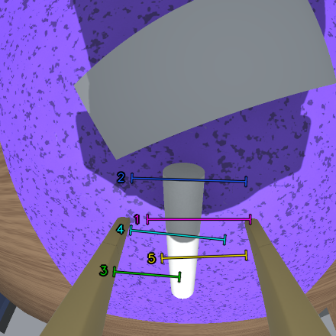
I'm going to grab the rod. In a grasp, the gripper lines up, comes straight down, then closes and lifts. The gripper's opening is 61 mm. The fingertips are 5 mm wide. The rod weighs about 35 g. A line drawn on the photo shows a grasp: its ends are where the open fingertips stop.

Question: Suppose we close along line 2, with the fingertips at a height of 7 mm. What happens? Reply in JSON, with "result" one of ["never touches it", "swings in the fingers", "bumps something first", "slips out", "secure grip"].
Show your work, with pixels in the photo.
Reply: Open fingertips: (131, 178) and (245, 181)
Way in: clear.
The fingers overlap it by 14 mm from their tips.
Width at the pads: 19 mm
Once gripped, the pads press on it head-on.
Weight: about 35 g
Center of mass: (182, 250), 52 mm horizontally from the middle of where it's gripped
The pads can hold that.
Answer: {"result": "secure grip"}
